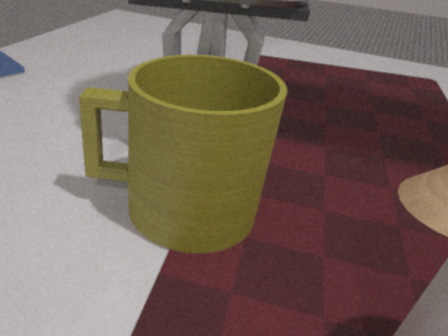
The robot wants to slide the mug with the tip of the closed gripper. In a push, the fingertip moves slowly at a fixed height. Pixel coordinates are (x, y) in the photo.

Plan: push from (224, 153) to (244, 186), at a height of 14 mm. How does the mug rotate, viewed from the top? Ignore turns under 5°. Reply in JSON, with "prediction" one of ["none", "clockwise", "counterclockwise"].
{"prediction": "clockwise"}
